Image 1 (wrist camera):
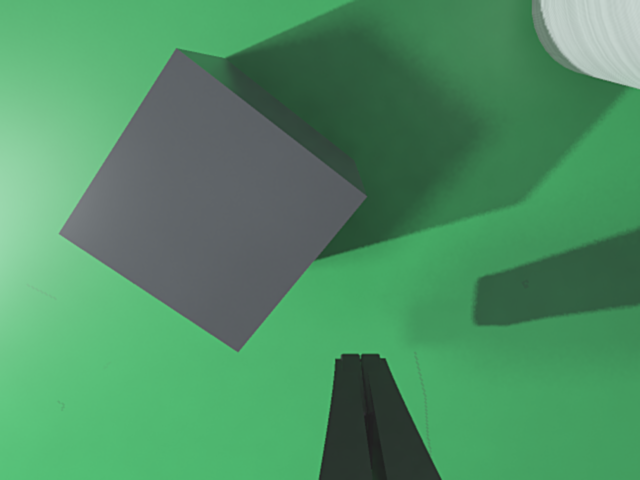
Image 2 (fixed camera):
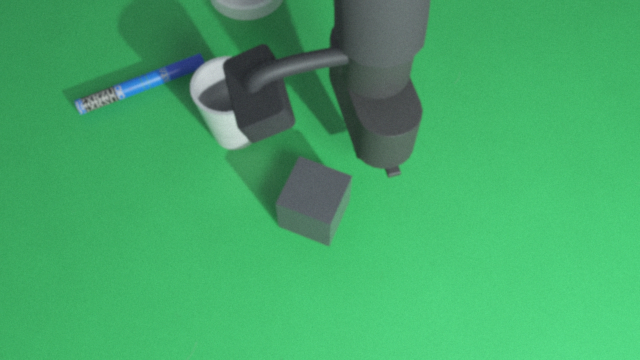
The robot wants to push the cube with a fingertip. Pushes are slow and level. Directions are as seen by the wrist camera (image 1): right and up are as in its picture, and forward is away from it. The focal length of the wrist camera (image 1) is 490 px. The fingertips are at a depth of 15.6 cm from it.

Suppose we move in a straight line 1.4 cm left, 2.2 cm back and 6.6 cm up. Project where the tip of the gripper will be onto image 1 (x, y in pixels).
(317, 159)

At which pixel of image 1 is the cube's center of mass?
(230, 191)

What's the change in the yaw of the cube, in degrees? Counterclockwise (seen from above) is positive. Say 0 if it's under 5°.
35

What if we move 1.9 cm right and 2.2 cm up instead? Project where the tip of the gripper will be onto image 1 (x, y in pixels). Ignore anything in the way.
(420, 310)

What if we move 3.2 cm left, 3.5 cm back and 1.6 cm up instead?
(241, 354)

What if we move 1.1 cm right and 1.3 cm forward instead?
(388, 367)

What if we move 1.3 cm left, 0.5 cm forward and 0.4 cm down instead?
(319, 386)
